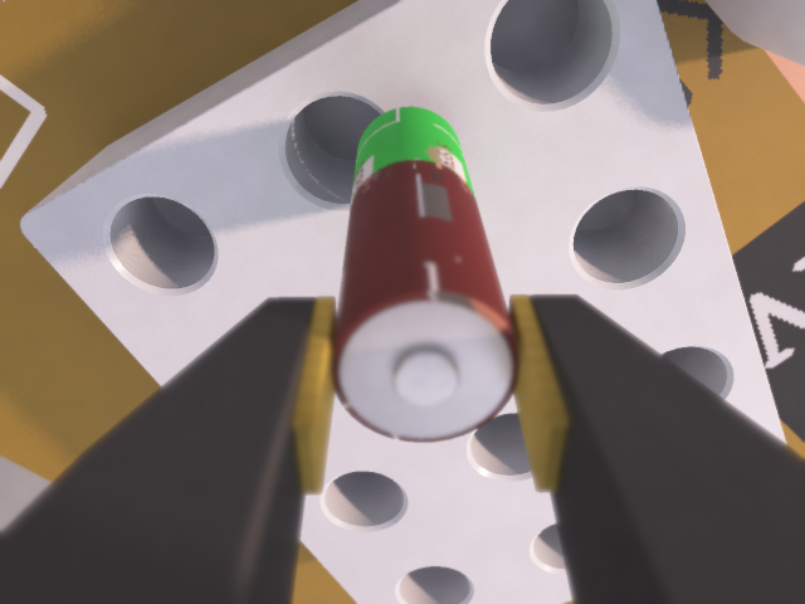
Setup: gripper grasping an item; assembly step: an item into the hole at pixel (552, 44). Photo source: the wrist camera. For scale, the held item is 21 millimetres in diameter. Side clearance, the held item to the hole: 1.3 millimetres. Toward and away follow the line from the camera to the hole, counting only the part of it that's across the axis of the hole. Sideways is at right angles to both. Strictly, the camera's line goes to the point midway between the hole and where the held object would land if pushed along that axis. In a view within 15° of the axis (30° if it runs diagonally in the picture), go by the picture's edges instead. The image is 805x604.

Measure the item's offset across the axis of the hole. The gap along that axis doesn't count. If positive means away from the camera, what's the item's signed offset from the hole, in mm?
+7.9 mm
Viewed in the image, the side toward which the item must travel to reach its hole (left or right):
Right
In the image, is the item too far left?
Yes
